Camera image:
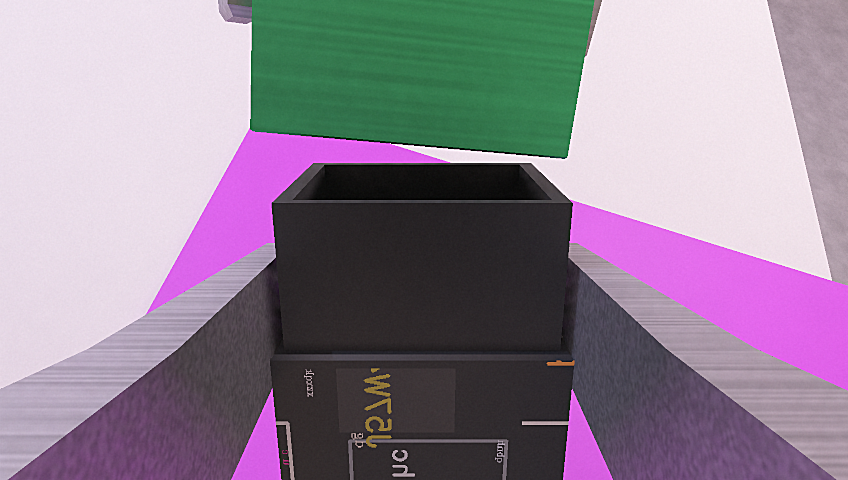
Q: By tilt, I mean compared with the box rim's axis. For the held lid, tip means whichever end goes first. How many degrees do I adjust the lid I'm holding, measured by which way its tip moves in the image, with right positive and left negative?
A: 5.8°
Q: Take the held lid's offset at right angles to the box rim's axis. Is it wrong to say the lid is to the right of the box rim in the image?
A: Yes
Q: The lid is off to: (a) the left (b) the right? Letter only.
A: a
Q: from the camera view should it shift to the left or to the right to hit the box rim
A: to the right
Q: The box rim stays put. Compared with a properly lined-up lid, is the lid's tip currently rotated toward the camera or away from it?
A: The tip is rotated 2.1° toward the camera.
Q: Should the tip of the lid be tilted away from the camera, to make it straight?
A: Yes
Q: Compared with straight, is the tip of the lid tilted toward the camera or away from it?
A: The tip is tilted 2.1° toward the camera.
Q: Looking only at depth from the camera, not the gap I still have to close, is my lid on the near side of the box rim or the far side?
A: It's on the far side.
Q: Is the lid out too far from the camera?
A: Yes
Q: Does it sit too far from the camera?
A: Yes.
